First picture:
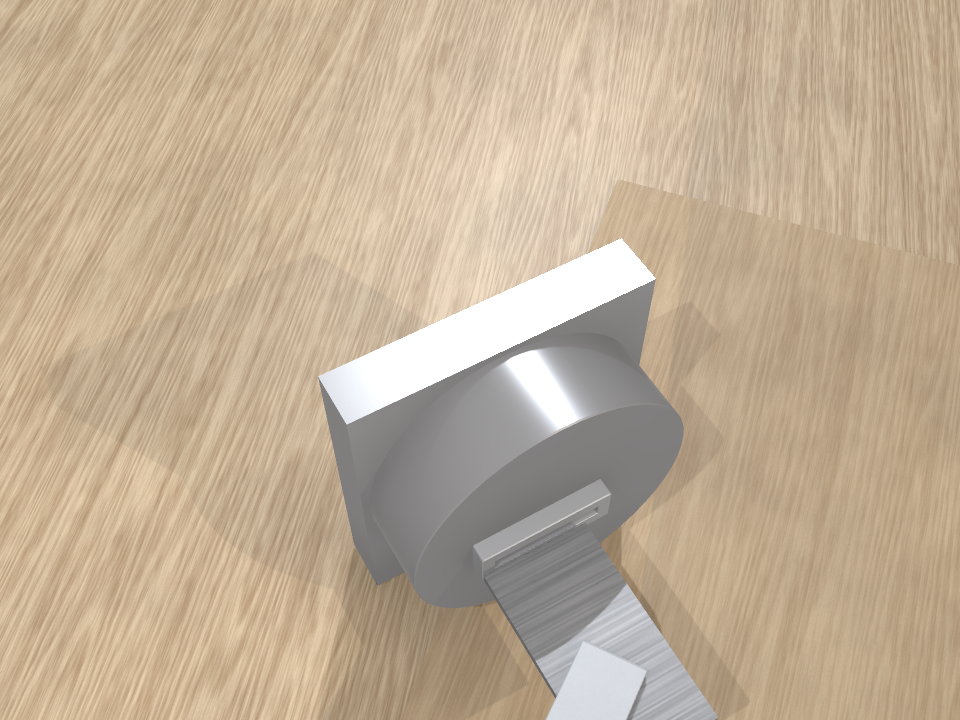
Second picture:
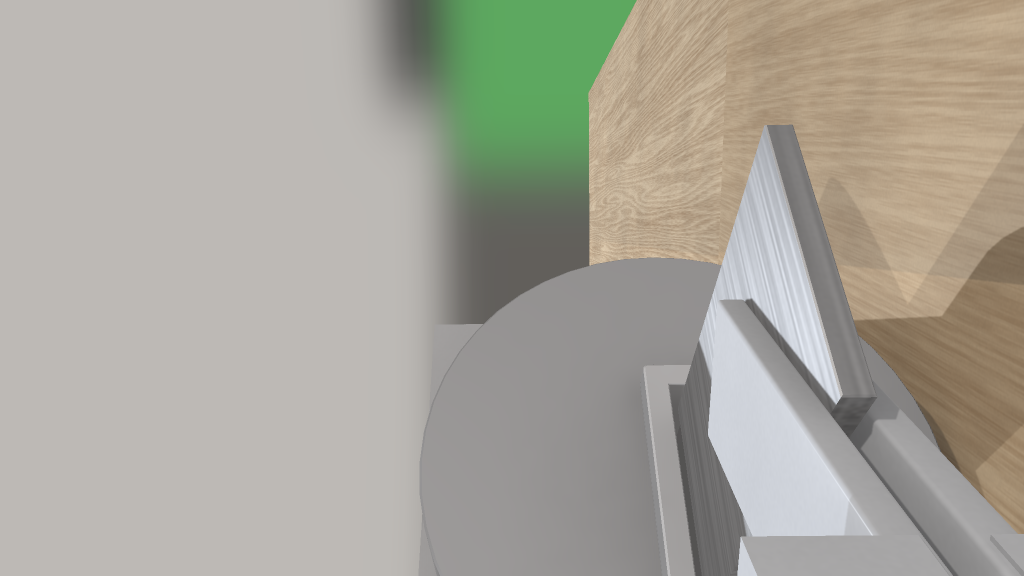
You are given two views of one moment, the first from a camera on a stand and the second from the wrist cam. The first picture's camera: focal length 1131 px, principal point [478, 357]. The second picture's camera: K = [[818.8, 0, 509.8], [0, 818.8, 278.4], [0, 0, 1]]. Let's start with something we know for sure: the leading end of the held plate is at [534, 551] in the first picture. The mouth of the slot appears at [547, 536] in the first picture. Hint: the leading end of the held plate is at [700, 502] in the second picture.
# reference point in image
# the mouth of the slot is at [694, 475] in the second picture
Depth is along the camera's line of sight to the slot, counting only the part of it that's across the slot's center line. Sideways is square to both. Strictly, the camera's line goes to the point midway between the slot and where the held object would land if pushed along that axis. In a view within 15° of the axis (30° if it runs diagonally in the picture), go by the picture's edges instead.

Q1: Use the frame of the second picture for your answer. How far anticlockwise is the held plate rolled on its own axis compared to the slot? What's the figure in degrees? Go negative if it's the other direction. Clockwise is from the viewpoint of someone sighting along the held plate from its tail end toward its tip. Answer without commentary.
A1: 0
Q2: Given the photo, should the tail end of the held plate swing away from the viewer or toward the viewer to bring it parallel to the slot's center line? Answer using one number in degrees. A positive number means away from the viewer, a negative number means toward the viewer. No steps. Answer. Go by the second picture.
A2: 1
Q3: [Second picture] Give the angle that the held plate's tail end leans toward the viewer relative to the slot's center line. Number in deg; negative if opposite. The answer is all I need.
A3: 1
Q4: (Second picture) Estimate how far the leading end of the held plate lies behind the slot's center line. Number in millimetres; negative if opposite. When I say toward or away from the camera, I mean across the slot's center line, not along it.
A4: -6.0
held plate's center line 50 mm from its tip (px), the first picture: [615, 675]
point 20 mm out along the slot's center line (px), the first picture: [579, 583]
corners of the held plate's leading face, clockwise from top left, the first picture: [483, 575], [585, 522], [584, 527], [483, 580]
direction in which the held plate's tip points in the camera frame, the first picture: [-0.49, -0.71, 0.51]
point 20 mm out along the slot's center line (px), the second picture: [713, 427]
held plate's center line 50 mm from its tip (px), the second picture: [760, 365]
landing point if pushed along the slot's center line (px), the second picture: [698, 507]
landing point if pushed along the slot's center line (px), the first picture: [531, 545]
